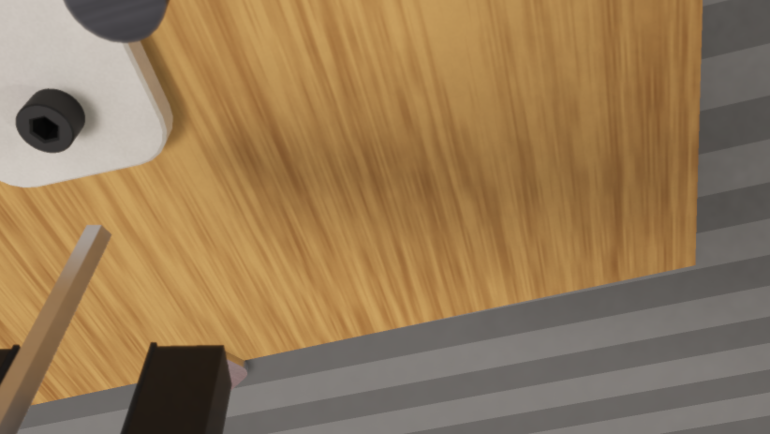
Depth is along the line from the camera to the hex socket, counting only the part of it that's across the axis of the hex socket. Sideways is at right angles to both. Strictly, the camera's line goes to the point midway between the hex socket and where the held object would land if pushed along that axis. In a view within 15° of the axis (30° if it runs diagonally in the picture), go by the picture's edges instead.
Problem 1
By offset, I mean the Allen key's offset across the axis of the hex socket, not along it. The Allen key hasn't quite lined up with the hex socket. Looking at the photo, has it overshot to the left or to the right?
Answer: It has overshot to the right.

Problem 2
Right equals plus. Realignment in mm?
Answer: -22 mm

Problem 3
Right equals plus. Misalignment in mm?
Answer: 22 mm

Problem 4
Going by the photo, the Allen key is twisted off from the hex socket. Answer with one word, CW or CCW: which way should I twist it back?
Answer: CCW
